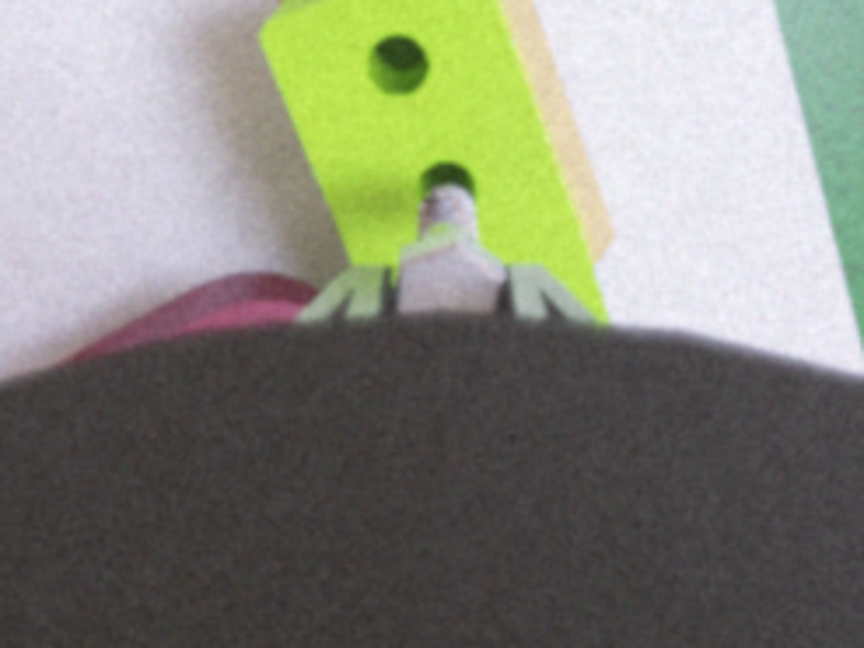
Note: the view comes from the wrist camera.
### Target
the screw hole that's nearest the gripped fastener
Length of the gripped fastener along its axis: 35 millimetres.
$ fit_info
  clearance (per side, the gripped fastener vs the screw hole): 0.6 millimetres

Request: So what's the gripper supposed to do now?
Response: It's lined up and straight, so guide it straight in.
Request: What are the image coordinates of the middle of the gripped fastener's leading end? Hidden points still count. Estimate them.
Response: (446, 211)
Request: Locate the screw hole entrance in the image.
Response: (446, 190)
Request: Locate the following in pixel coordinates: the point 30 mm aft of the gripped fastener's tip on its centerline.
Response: (447, 286)
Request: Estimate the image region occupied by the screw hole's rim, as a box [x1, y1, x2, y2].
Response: [415, 160, 477, 220]
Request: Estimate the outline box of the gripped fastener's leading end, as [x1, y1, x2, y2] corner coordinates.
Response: [419, 185, 473, 237]
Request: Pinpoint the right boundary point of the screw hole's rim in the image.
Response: (477, 190)
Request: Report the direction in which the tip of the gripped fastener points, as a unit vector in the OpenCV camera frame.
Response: [-0.01, -0.29, 0.96]
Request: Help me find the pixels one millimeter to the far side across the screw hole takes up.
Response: 6.5
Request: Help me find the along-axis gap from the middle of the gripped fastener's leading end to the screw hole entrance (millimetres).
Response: 9.4 mm
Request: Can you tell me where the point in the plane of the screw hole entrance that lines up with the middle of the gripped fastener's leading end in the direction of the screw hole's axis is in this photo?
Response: (446, 192)
